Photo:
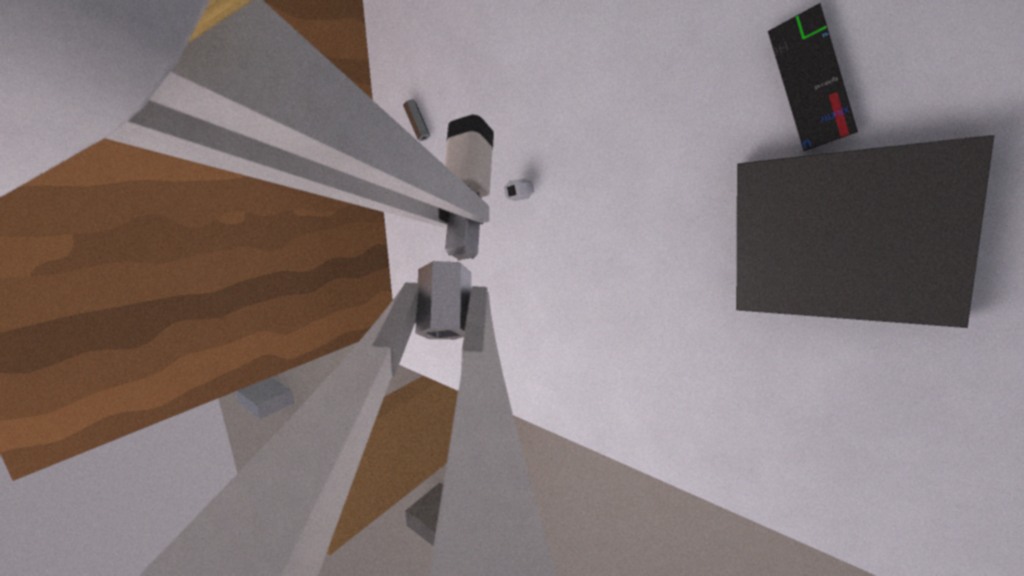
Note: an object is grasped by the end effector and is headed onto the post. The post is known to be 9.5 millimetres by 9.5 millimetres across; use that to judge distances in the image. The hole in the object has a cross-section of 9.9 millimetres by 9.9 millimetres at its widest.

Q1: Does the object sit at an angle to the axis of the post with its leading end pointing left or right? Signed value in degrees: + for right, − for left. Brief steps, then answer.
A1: Leading end at x=445, y=270
20 mm back along its center line: x=443, y=321
If it were straight, that would be at x=440, y=322
The difference has a component of 3.3 px right
At about 2.79 px/mm, that's 3.3 / 2.79 = 1.2 mm
Its back end leans asin(1.2 / 20) = 3° that way, so its leading end points left
Answer: -3
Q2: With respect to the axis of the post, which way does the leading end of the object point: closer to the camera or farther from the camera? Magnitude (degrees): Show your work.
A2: Leading end at x=445, y=270
20 mm back along its center line: x=443, y=321
If it were straight, that would be at x=440, y=322
The difference has a component of 0.7 px closer to the camera
At about 0.53 px/mm, that's 0.7 / 0.53 = 1.3 mm
Its back end leans asin(1.3 / 20) = 4° that way, so its leading end points farther from the camera
Answer: Farther, 4°
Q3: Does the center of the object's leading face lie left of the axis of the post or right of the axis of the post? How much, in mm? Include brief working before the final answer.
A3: Leading end at x=445, y=270, post at x=461, y=256
Gap along the axis ≈ 5.5 mm
Pushed straight on, it lands at x=446, y=256
Its miss has a component of 14.9 px left
Scale that way ≈ 2.66 px/mm
Offset = 14.9 / 2.66 = 5.6 mm
Answer: Left, 5.6 mm
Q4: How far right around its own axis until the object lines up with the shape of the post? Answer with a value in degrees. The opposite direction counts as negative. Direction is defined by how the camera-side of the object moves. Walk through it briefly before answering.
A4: Across its leading end, its midline runs from x=424, y=273 to x=466, y=266
Matched to the post, that would run from x=426, y=274 to x=464, y=265
So it's rolled about 10° right
Answer: -10
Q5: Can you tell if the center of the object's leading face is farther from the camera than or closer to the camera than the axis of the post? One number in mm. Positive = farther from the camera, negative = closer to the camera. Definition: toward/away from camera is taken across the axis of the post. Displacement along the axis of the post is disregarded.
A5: +0.9
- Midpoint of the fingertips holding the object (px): x=446, y=297
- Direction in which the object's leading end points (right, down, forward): [-0.03, -0.94, 0.33]
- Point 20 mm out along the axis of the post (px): x=457, y=308
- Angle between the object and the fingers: 46°
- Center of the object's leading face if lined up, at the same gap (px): x=460, y=270
